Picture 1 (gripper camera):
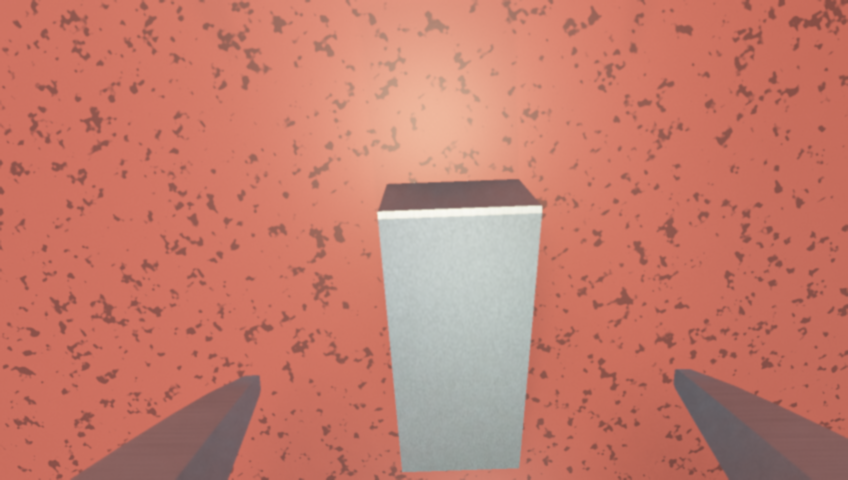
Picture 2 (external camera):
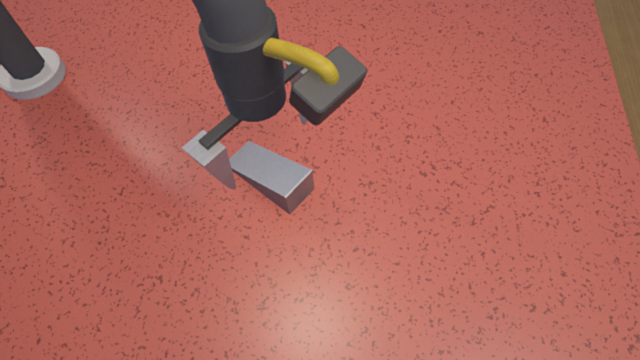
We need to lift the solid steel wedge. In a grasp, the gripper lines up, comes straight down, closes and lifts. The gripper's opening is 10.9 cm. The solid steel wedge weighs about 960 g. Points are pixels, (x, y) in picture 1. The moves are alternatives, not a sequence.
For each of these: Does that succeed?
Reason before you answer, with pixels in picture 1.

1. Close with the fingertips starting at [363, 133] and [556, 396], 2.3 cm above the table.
Way in: clear.
The fingers overlap it by 2.0 cm from their tips.
They meet a corner or a slope.
That's too steep for friction to hold.
Answer: No

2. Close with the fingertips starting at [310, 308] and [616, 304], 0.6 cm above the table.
Way in: clear.
The fingers overlap it by 2.3 cm from their tips.
Width at the pads: 4.5 cm
Once gripped, the pads press on it head-on.
Weight: about 960 g
Center of mass: [457, 306], 0.3 cm horizontally from the middle of where it's gripped
The pads can hold that.
Answer: Yes
